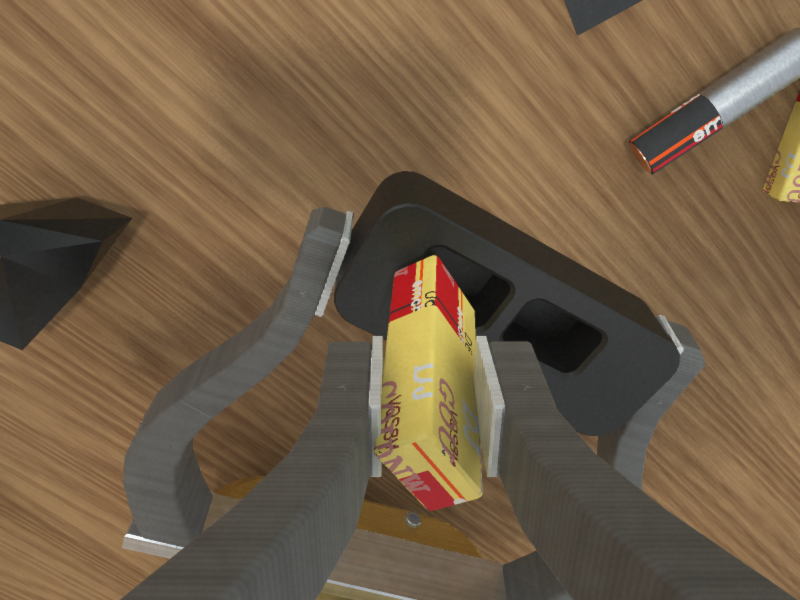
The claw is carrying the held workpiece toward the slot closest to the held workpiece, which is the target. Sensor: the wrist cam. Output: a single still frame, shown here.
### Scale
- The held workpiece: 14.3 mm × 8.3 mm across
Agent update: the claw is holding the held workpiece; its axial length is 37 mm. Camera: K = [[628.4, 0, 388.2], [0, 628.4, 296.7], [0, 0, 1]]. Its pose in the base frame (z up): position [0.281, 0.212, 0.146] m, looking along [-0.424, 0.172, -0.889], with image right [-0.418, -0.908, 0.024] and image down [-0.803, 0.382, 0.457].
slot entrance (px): [458, 290]
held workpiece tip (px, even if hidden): [435, 292]
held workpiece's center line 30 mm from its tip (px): [430, 432]
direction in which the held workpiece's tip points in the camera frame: [0.08, -0.63, 0.77]
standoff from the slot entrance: 3 mm
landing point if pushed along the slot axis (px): [434, 284]
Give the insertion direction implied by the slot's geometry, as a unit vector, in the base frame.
[0.05, -0.04, -1.00]
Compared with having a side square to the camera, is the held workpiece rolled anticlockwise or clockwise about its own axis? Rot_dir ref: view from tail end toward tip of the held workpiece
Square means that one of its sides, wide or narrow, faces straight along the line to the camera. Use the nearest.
anticlockwise
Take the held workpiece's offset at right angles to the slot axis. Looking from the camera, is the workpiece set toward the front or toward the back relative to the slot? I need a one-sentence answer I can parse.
It is set toward the front.
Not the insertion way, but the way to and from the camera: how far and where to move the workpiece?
2 mm farther from the camera
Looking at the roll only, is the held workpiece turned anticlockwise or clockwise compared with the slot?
clockwise
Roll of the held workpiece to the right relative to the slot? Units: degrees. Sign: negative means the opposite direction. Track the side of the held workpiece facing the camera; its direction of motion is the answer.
28
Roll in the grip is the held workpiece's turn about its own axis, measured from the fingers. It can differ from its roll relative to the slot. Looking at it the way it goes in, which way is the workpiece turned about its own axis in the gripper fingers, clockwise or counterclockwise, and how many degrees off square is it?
31° counterclockwise
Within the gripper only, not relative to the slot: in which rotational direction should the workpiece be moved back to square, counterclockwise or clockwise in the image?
Clockwise
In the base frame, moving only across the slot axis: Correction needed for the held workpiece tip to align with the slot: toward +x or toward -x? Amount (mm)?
-x, 3 mm
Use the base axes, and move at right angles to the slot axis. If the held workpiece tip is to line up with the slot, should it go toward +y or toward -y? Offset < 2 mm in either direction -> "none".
-y
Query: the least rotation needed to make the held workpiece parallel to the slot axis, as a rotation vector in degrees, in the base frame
[8, 6, 0]
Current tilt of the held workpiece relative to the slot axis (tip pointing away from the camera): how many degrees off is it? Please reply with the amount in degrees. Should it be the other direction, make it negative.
-7
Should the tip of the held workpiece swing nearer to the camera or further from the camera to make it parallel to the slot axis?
further
